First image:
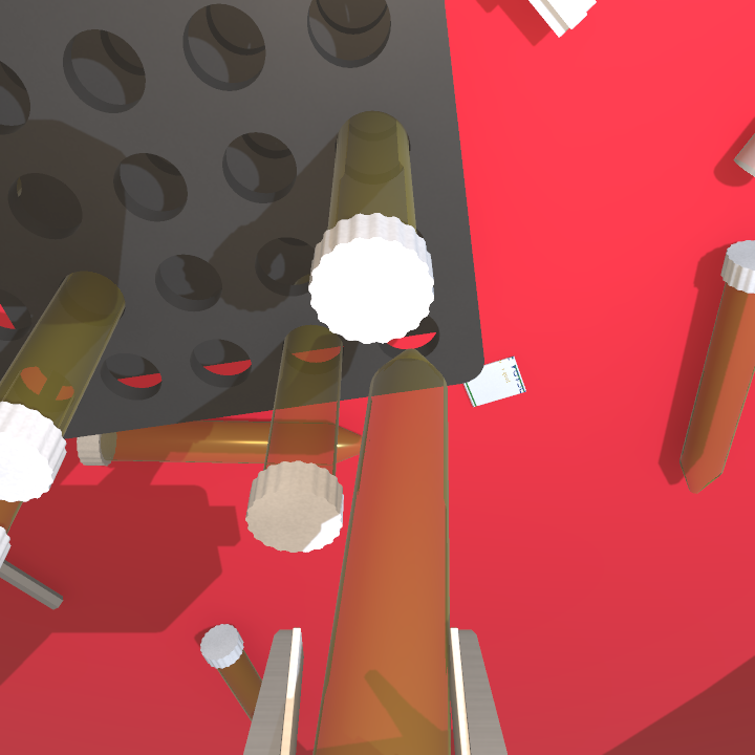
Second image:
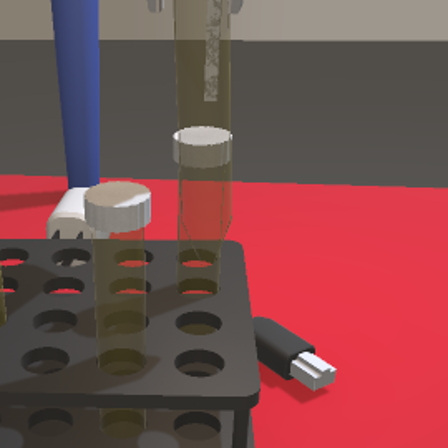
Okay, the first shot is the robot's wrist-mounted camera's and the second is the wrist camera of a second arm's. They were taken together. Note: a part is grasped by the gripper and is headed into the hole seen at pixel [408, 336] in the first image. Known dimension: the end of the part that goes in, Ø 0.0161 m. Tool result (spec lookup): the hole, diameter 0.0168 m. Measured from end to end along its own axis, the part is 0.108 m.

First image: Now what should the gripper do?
Tilt the part's tail end 4 deg right and 7 deg to the far side, pivoting on its leading end. Move the part 15.5 mm to the far side. Then push it straight in.
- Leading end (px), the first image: [411, 356]
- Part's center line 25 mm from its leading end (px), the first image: [406, 421]
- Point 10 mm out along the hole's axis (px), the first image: [409, 359]
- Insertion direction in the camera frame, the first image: [0.00, -0.63, 0.77]
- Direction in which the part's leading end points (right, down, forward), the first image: [0.08, -0.54, 0.84]
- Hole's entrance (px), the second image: [199, 362]
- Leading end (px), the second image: [207, 263]
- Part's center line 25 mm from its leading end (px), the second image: [205, 188]
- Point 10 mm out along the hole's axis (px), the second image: [200, 337]
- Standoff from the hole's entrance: 29.1 mm
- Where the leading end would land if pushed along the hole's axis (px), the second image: [204, 338]
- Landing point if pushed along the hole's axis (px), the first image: [406, 286]

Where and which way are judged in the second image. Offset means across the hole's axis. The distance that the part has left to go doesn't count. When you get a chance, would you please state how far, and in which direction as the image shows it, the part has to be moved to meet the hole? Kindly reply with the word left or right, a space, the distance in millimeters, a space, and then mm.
left 1.4 mm

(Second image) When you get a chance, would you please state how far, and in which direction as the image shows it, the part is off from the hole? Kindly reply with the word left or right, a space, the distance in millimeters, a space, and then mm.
right 1.4 mm
